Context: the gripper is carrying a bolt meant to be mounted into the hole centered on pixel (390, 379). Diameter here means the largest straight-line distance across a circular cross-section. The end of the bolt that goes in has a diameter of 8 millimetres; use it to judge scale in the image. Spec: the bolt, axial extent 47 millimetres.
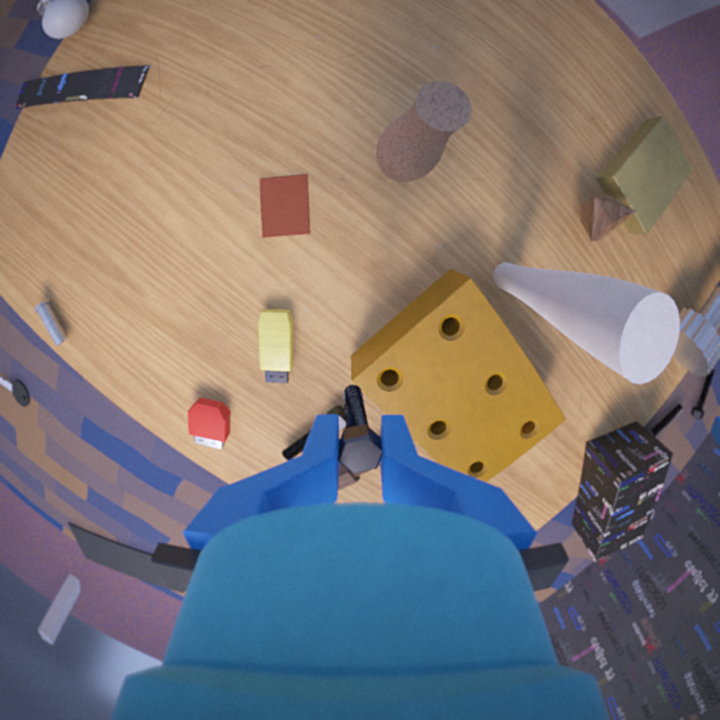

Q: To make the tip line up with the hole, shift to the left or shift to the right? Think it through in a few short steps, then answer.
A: Tip at [352, 392], hole at [390, 379]
Gap along the axis ≈ 14.9 mm
Pushed straight in, it lands at [352, 377]
Its miss has a component of 37.0 px to the left
Scale that way ≈ 2.2 px/mm
Offset = 37.0 / 2.2 = 16.8 mm
So: right
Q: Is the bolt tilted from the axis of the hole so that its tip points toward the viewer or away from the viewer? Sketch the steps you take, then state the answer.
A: If it were straight, the bolt would be seen about 27° from end-on
It's seen about 24° from end-on
Its rear end leans 27 - 24 = 3° toward the viewer, so its tip points away from the viewer
So: away
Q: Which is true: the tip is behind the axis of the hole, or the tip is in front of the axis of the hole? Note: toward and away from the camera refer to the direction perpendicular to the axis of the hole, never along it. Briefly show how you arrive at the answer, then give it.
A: Tip at [352, 392], hole at [390, 379]
Gap along the axis ≈ 14.9 mm
Pushed straight in, it lands at [352, 377]
Its miss has a component of 7.0 px toward the viewer
Scale that way ≈ 2.0 px/mm
Offset = 7.0 / 2.0 = 3.5 mm
So: in front
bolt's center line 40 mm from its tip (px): [359, 443]
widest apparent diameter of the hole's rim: 19 px
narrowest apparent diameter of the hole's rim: 17 px
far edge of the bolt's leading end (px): [354, 400]
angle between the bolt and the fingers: 7°
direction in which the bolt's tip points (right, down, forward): [-0.07, -0.31, 0.95]
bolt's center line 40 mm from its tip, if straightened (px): [353, 450]
